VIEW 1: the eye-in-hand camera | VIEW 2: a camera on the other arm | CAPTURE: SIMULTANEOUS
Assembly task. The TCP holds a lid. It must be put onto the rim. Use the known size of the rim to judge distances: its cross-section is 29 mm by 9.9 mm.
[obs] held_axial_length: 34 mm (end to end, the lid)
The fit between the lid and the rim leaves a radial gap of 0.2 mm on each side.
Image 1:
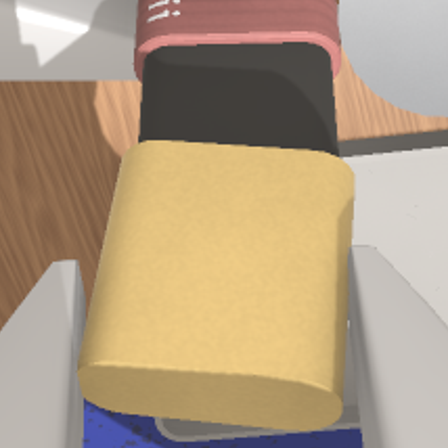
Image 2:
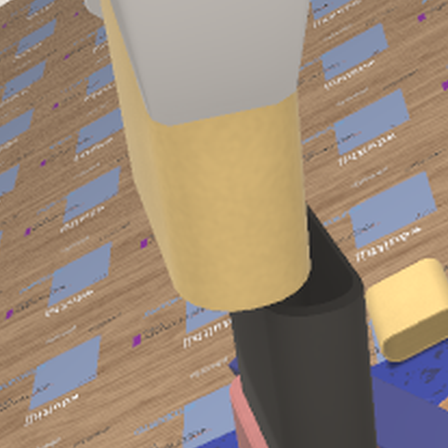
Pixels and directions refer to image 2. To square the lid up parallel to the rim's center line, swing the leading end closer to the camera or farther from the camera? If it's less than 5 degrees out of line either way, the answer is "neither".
closer
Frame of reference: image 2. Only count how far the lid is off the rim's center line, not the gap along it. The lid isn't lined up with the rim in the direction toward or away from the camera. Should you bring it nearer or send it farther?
Farther
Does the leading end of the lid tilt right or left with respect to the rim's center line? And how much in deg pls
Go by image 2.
1 degree left
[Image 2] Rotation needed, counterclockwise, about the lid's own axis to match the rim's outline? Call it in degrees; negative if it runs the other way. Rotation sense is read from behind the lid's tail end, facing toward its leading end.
0
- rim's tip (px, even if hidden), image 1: (237, 179)
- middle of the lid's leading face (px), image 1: (236, 174)
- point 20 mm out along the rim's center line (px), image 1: (238, 295)
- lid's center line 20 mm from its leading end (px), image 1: (220, 296)
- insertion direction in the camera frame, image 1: [0.04, -0.79, 0.61]
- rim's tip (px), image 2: (283, 245)
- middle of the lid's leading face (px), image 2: (216, 219)
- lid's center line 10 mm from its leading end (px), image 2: (203, 125)
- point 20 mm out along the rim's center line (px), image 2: (258, 48)
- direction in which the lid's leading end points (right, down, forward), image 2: [0.07, 0.73, 0.68]
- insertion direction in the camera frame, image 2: [0.10, 0.80, 0.59]
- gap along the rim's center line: 4.4 mm
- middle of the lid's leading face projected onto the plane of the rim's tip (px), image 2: (223, 259)
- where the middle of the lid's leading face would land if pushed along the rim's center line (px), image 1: (236, 150)
